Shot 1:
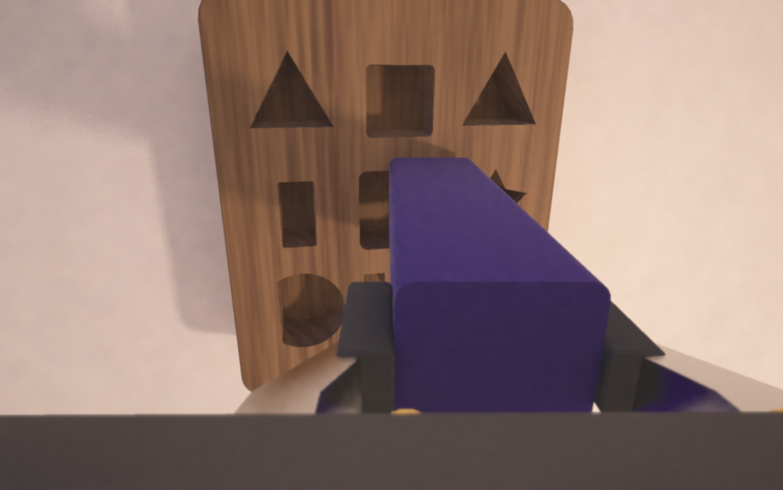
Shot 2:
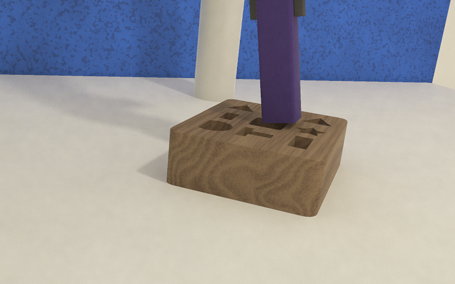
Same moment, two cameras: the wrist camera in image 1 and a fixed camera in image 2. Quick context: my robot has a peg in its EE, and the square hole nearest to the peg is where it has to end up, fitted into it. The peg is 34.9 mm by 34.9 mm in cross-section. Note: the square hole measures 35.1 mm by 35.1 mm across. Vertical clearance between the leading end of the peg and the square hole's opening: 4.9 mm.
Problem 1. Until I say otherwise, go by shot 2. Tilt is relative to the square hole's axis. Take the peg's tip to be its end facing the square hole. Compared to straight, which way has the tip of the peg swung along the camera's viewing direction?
Toward the camera

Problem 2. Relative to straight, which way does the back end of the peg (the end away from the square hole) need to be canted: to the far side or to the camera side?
Camera side

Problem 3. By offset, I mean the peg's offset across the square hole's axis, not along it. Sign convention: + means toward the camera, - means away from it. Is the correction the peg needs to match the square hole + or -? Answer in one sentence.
The correction is +.

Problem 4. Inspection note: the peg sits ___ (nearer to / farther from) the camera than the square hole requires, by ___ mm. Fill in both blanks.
Farther from, 3.1 mm

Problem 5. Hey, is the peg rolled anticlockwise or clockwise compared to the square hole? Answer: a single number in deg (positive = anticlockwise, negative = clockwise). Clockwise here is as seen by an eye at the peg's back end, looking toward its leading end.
0

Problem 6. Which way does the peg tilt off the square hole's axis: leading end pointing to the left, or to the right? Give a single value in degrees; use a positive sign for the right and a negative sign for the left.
10

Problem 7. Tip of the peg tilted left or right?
Right

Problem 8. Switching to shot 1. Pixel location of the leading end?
(429, 198)

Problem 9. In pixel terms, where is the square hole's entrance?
(399, 210)

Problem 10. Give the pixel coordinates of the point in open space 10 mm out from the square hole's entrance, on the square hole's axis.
(404, 216)

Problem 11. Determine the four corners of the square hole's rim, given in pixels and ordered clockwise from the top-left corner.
(358, 171), (439, 168), (436, 245), (359, 250)

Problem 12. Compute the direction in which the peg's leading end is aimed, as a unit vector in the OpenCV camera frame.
[-0.01, -0.32, 0.95]

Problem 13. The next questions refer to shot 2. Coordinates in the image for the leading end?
(282, 119)

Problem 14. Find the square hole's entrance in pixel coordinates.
(268, 123)

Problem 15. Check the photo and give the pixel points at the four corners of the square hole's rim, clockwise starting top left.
(247, 124), (257, 117), (288, 122), (280, 130)

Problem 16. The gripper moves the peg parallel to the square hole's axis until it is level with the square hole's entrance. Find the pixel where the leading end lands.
(281, 124)

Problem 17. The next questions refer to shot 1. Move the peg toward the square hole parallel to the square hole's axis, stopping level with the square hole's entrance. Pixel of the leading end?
(426, 195)

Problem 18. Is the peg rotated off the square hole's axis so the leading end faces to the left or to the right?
Right
